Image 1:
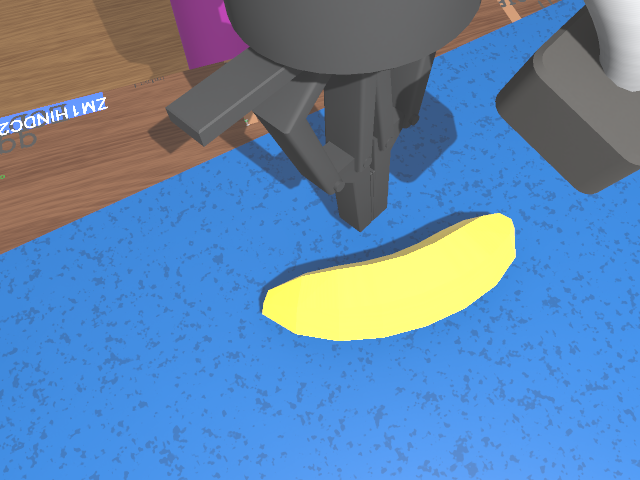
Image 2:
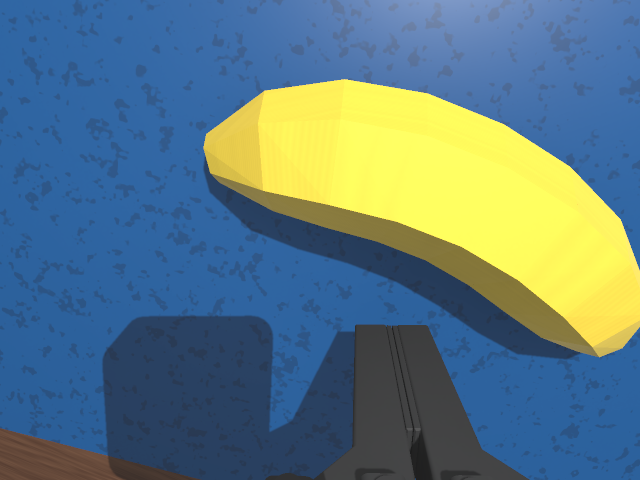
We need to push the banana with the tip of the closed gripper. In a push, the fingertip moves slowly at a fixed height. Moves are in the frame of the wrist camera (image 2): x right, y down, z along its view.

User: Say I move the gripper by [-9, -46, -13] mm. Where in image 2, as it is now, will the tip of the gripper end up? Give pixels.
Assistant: [361, 158]

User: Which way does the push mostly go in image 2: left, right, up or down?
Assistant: up

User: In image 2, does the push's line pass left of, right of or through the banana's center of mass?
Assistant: Left of it

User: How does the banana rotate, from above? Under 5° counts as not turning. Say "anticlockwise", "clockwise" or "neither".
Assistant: clockwise
